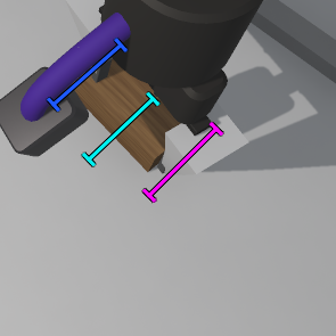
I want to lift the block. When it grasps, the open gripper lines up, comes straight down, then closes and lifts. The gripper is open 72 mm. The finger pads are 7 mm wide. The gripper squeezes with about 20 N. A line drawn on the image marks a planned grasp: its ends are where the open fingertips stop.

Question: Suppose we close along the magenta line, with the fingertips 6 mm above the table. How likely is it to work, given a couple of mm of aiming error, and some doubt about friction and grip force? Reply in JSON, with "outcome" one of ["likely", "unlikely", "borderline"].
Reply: {"outcome": "unlikely"}
